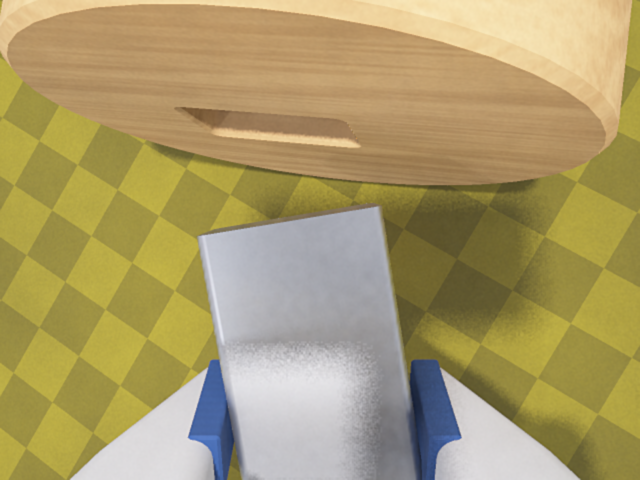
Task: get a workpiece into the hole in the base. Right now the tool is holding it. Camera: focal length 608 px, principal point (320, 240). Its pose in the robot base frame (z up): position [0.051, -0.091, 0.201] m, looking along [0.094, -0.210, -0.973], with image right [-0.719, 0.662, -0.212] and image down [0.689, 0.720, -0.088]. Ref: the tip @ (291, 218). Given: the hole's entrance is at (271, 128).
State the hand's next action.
Swing the workpiece's back end 18° left and 7° to the near side, pivoting on its tip. Roll it 12° counterclockwise, as seen from its back end. Move the workpiece 6.3 mm left and 8.0 mm to the far side. Then guide it straight in.
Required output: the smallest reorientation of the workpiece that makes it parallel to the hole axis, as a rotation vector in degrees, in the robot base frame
[8, -9, -15]
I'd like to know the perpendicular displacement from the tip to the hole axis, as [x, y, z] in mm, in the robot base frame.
[5.3, -6.5, -5.7]
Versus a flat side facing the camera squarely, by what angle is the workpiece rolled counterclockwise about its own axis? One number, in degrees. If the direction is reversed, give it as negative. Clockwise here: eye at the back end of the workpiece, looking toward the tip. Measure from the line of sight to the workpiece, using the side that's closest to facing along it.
3
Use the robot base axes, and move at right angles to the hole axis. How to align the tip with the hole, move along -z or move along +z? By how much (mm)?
-z, 5.7 mm
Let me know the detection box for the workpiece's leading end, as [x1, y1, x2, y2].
[194, 202, 382, 236]
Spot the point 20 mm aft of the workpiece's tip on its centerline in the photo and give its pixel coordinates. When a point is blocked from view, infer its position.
(308, 319)
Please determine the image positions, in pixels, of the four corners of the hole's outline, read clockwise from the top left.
(174, 107), (342, 120), (359, 147), (215, 135)
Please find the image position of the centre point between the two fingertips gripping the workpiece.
(323, 386)
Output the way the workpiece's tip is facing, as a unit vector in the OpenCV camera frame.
[-0.16, -0.98, -0.09]
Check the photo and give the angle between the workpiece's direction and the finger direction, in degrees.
73°
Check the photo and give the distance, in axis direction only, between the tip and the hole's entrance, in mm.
18.5 mm
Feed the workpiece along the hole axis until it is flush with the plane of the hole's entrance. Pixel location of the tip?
(304, 124)
